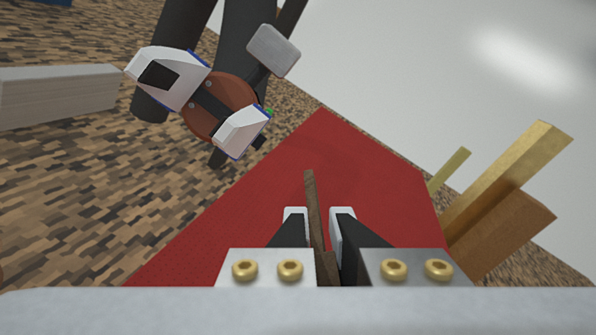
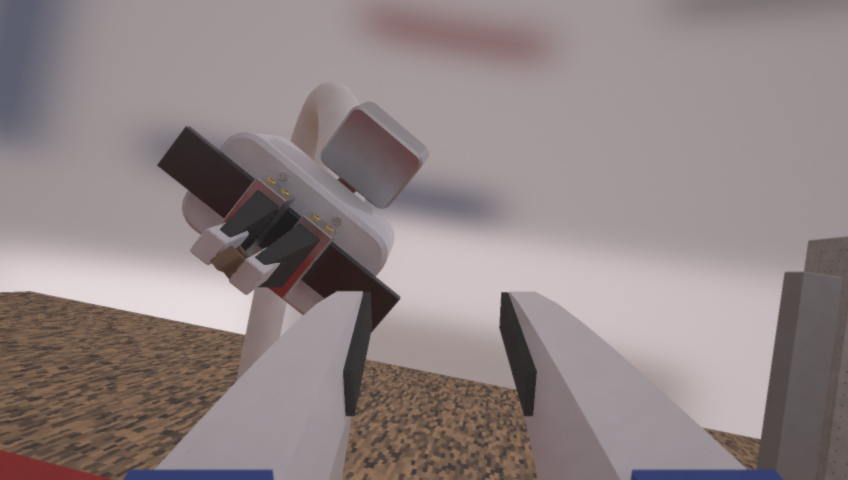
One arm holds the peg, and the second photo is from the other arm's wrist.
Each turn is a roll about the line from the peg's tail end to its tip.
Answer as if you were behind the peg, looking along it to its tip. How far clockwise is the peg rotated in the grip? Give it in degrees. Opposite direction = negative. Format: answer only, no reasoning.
-14
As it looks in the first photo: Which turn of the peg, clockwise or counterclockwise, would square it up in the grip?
Clockwise
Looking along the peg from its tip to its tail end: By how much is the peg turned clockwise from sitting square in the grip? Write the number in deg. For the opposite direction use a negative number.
14
